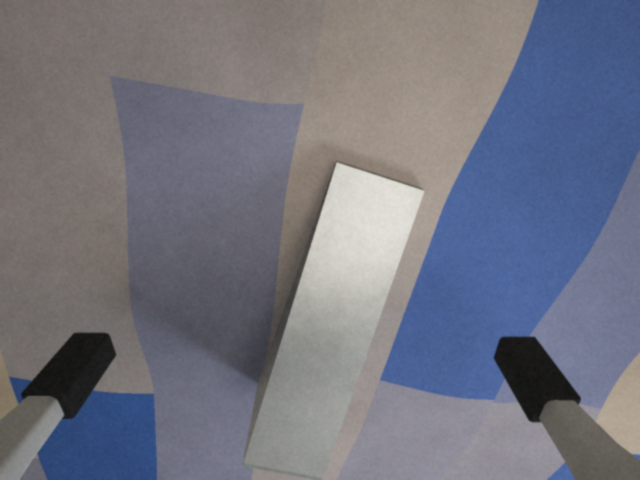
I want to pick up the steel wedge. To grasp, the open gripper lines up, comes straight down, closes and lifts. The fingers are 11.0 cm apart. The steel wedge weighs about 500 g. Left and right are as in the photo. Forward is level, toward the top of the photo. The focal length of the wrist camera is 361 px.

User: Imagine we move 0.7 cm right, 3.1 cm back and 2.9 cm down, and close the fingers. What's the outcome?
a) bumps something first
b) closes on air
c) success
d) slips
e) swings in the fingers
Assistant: c

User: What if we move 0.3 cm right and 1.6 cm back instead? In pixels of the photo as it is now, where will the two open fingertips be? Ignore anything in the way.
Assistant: (137, 383) and (493, 386)

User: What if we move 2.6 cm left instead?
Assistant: (24, 344) and (406, 347)

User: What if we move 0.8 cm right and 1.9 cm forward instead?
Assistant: (127, 290) and (543, 294)

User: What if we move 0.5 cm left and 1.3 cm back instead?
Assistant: (108, 377) and (468, 380)

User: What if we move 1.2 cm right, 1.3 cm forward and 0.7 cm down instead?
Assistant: (155, 293) and (537, 297)
